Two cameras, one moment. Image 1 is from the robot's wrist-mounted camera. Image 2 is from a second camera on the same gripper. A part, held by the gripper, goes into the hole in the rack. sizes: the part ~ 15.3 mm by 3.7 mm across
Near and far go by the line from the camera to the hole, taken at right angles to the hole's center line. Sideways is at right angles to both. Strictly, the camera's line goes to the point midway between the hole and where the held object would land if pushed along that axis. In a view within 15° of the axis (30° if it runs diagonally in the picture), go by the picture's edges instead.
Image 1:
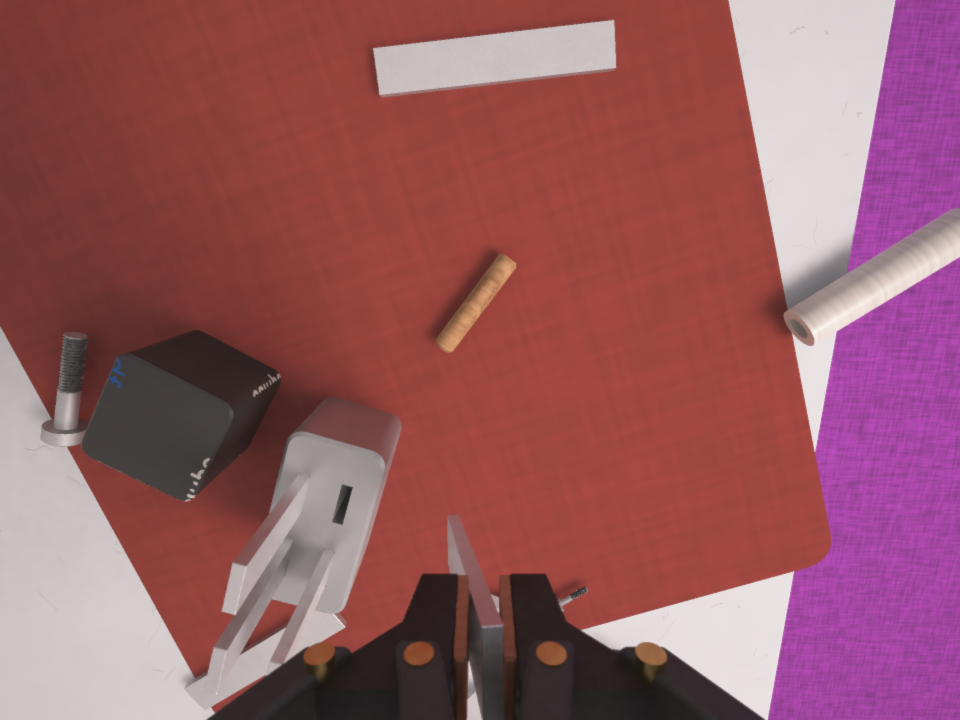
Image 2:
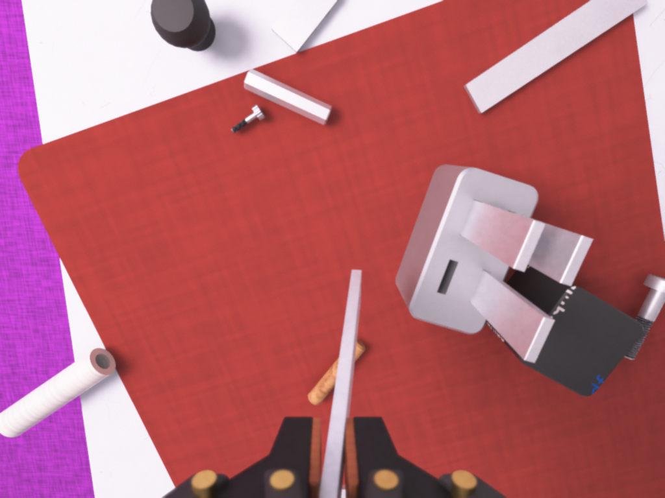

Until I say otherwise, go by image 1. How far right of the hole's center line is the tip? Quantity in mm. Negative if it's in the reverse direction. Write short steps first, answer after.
Tip at (453, 539), hole at (342, 504)
Gap along the axis ≈ 18.0 mm
Pushed straight in, it lands at (455, 510)
Its miss has a component of 110.5 px right
Scale that way ≈ 2.8 px/mm
Offset = 110.5 / 2.8 = 39.5 mm
Answer: 39.5
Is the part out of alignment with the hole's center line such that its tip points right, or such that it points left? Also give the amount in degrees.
left, 2°
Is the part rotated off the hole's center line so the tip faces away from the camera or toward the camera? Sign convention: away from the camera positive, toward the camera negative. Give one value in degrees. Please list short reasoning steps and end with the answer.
Tip at (453, 539)
50 mm back along its center line: (469, 595)
If it were straight, that would be at (442, 662)
The difference has a component of 63.2 px toward the camera
At about 3.74 px/mm, that's 63.2 / 3.74 = 16.9 mm
Its rear end leans asin(16.9 / 50) = 20° that way, so its tip points away from the camera
Answer: 20
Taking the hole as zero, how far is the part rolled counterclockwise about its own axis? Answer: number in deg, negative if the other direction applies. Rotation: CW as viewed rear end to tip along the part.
17
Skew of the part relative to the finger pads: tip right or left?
left
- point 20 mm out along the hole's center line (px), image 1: (326, 536)
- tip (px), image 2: (356, 285)
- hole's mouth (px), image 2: (447, 277)
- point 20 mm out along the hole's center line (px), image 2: (462, 292)
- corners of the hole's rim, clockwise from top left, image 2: (449, 259), (458, 261), (445, 294), (436, 292)
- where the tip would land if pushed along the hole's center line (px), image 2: (353, 272)
